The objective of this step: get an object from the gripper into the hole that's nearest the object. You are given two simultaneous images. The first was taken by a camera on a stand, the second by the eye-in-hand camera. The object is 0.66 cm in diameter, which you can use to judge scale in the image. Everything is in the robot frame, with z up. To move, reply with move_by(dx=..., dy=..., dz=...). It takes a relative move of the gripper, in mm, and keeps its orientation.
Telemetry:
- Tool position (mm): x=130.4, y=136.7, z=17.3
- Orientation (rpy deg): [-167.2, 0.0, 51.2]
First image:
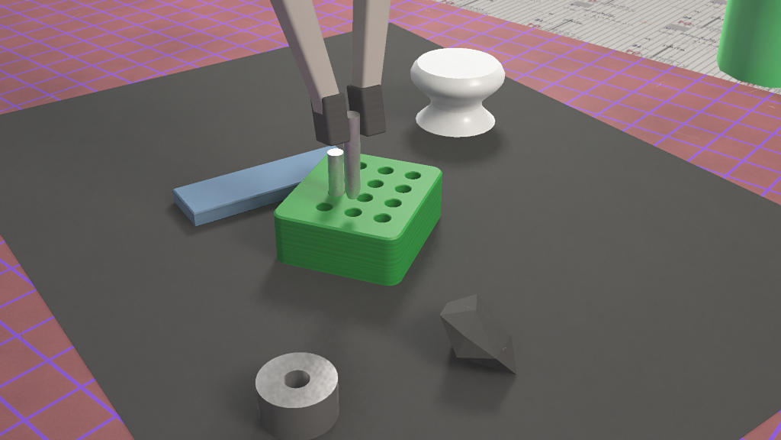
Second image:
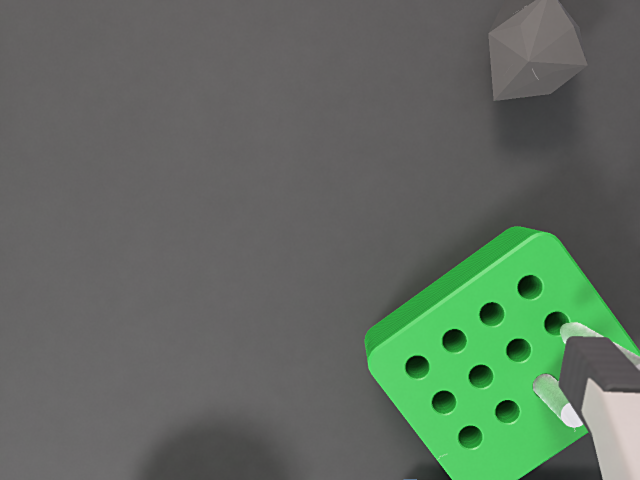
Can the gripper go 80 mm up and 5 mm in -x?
move_by(dx=-5.0, dy=0.0, dz=80.0)

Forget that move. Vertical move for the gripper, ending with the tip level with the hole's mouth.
move_by(dx=0.0, dy=0.0, dz=-7.3)
